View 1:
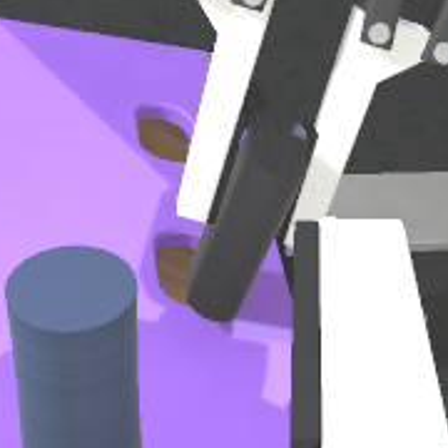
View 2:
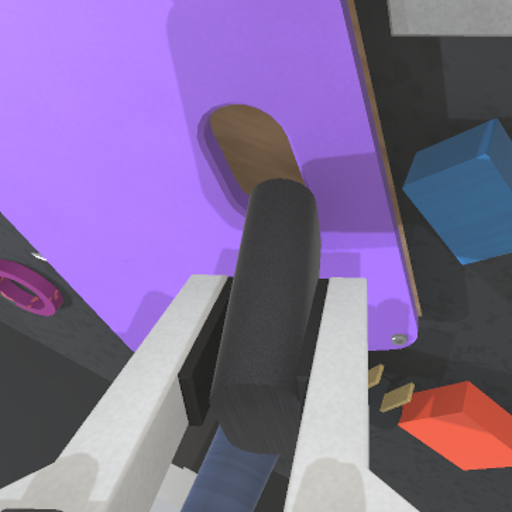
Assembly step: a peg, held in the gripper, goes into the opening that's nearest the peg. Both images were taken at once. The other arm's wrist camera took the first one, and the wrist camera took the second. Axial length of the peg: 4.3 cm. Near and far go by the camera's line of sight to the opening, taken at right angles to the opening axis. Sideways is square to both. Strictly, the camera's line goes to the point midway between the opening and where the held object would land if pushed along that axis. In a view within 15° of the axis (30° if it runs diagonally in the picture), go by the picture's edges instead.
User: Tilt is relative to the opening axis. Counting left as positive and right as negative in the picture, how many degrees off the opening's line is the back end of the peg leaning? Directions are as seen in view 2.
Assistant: -5°
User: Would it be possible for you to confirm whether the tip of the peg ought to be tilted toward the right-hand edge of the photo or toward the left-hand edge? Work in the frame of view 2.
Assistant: It ought to be tilted toward the right-hand edge.
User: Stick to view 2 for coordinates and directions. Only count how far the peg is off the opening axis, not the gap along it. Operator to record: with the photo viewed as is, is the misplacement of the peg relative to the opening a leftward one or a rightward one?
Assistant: Rightward
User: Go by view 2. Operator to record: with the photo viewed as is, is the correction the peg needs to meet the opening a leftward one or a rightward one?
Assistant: Leftward
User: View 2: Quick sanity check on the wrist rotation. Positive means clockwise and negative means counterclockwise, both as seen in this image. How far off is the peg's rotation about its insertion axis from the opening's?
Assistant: 11°
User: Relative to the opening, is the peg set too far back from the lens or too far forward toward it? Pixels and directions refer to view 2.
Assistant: Too far back from the lens, 7.9 mm.
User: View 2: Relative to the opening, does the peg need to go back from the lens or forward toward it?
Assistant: Forward toward the lens, 7.9 mm.
